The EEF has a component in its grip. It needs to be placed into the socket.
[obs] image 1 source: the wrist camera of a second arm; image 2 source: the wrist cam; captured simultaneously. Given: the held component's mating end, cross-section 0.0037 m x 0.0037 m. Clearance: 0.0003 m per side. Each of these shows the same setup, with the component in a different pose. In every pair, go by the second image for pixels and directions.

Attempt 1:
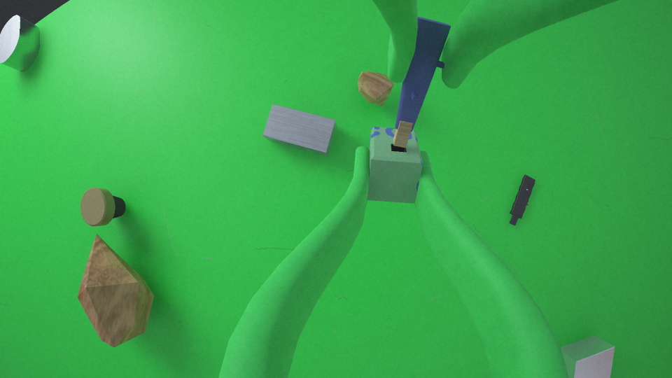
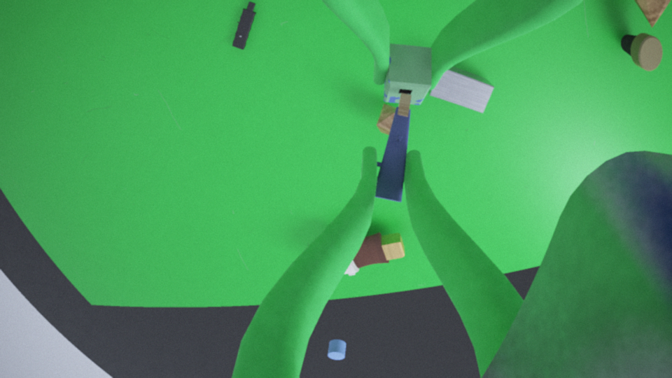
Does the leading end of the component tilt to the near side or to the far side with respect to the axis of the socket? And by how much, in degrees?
1° to the far side
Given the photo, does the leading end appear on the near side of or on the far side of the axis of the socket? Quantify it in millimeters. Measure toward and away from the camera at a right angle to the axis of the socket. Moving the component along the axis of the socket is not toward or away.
1 mm to the near side
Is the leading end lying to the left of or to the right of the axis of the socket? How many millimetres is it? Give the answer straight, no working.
0 mm
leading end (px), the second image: (405, 95)
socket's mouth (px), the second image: (405, 91)
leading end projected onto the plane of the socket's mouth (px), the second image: (405, 90)
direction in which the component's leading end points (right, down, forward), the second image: [0.21, -0.98, 0.07]
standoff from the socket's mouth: 2 mm

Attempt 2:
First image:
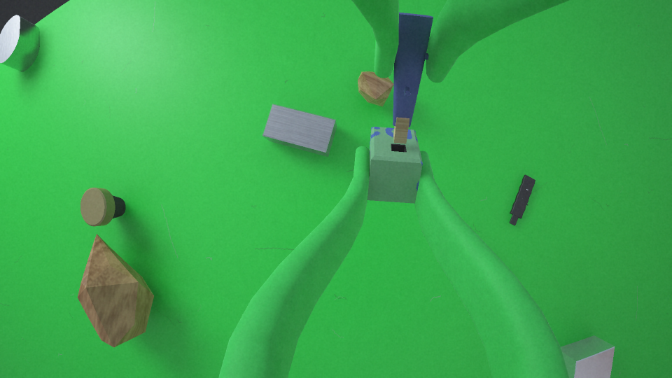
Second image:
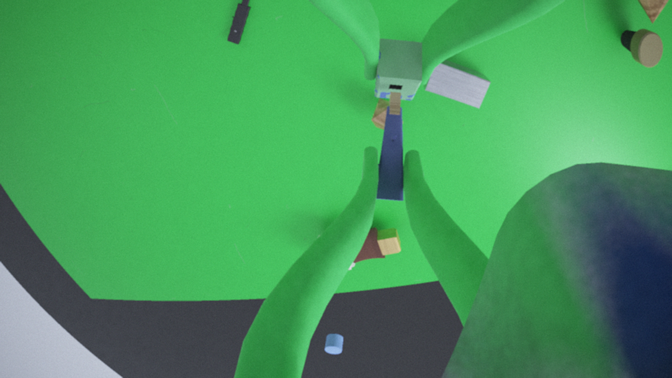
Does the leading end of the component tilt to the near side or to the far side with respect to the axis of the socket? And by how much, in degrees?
0°
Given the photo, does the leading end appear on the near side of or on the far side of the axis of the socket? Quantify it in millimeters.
0 mm
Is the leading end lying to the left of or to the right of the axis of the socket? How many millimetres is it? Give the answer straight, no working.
0 mm
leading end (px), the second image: (395, 93)
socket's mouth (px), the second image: (395, 87)
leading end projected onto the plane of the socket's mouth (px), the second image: (395, 87)
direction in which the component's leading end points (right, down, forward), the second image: [0.09, -0.99, 0.05]
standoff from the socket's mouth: 3 mm

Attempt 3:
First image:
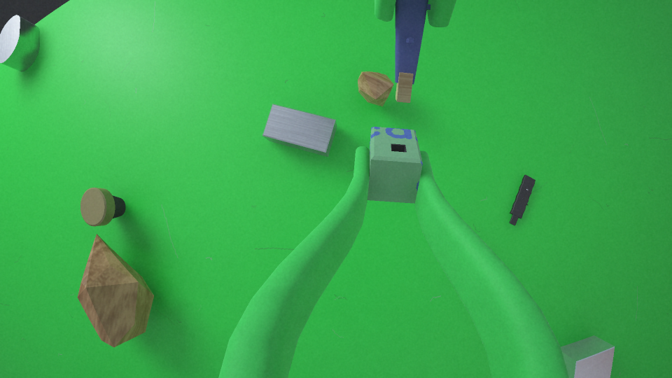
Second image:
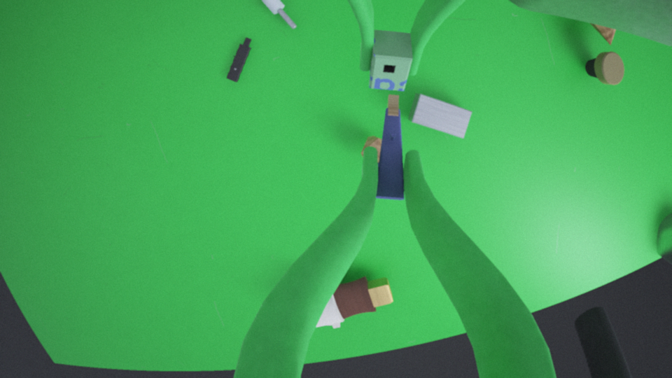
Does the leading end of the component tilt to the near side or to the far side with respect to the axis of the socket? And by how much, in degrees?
10° to the near side
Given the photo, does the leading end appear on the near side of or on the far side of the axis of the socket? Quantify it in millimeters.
3 mm to the near side
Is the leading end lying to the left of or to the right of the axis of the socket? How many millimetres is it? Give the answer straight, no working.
1 mm right
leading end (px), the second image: (393, 97)
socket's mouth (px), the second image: (389, 68)
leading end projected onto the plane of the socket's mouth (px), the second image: (392, 64)
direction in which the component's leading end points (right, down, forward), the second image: [0.08, -0.97, 0.21]
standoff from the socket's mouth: 17 mm

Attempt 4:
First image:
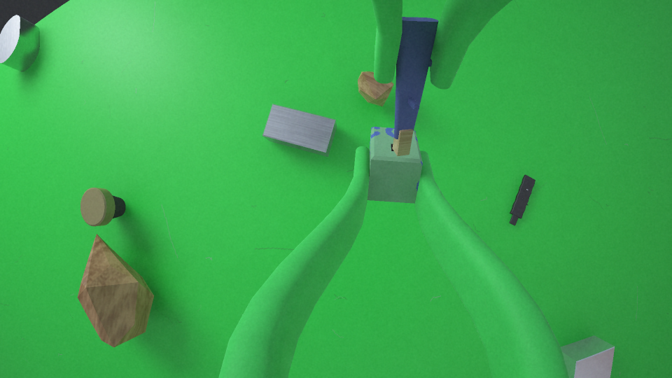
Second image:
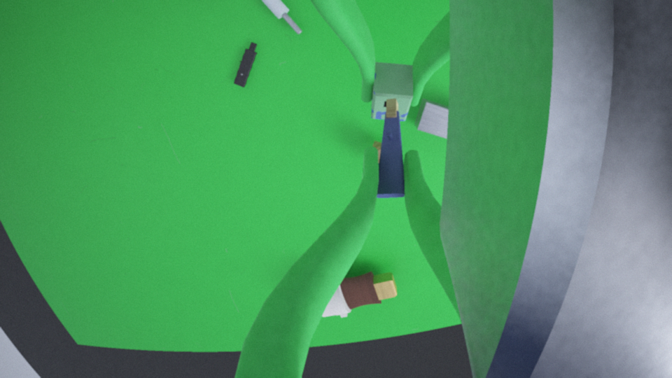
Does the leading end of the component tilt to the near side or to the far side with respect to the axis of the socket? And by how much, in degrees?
5° to the far side
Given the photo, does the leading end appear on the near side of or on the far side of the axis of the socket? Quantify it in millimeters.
8 mm to the near side
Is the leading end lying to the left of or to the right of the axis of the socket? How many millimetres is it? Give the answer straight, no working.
1 mm right
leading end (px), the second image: (392, 101)
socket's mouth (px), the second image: (389, 104)
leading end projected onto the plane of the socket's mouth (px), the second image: (392, 94)
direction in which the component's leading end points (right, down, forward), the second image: [0.09, -0.93, 0.35]
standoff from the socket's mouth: 3 mm

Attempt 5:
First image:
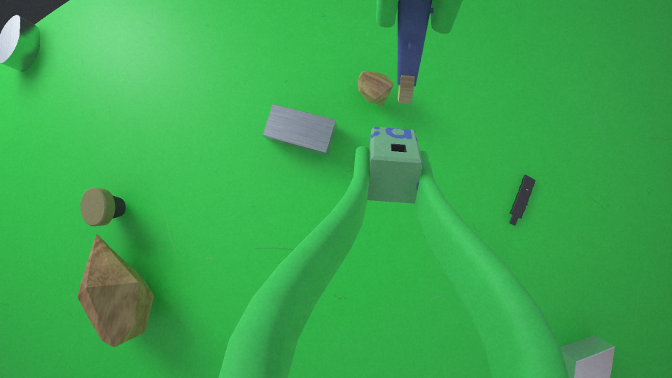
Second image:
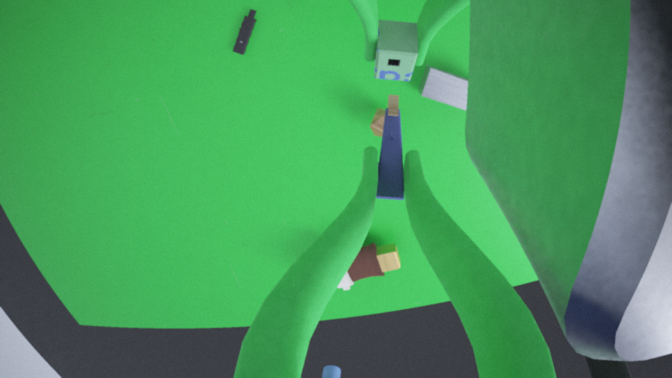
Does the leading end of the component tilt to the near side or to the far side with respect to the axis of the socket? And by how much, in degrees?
0°
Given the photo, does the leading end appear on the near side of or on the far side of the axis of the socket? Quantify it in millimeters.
0 mm
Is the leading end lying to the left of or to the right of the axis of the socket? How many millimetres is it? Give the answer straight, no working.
0 mm
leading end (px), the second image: (393, 97)
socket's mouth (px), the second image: (393, 62)
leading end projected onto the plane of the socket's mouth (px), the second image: (393, 62)
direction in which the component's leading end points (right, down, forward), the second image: [0.08, -0.97, 0.21]
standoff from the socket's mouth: 15 mm

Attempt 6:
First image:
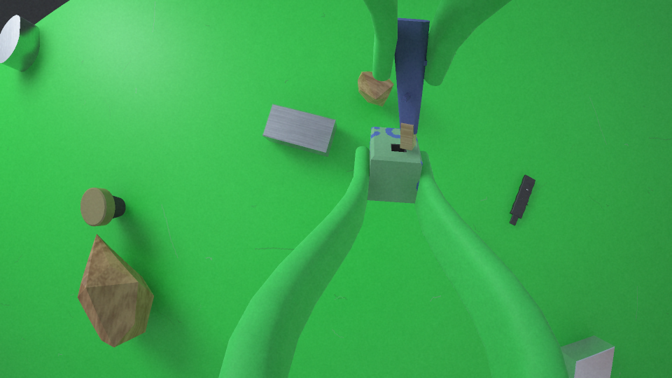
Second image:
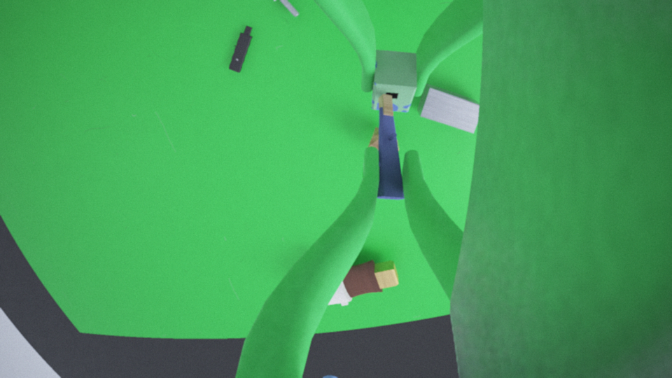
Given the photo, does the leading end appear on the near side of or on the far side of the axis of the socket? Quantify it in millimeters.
2 mm to the near side
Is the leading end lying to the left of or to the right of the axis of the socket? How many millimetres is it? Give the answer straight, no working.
2 mm left
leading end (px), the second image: (385, 96)
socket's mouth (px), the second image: (391, 95)
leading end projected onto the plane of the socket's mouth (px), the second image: (385, 93)
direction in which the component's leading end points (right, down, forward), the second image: [-0.01, -0.98, 0.21]
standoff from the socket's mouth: 2 mm
